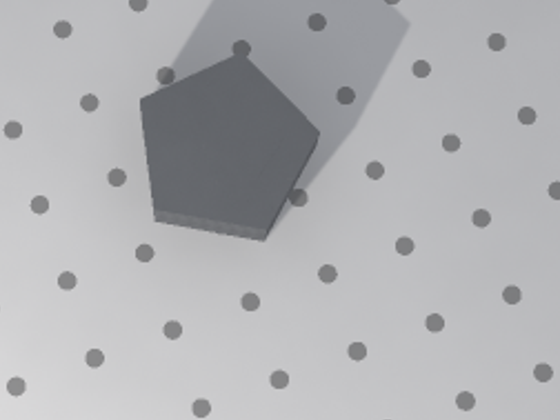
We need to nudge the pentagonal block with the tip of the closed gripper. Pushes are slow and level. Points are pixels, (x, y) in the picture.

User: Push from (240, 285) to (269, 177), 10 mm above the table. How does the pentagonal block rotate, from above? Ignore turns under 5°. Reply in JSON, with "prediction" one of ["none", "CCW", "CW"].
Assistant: {"prediction": "CCW"}
